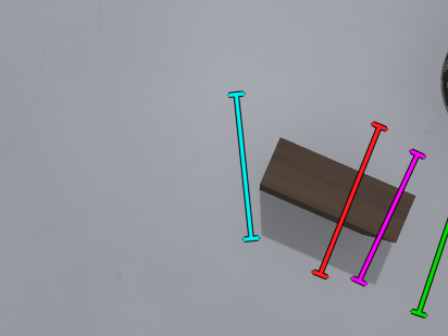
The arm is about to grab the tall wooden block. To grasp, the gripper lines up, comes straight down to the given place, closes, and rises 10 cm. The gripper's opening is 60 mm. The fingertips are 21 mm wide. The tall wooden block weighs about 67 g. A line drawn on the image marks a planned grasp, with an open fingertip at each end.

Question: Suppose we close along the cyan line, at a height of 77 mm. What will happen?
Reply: It slips out as the fingers close.
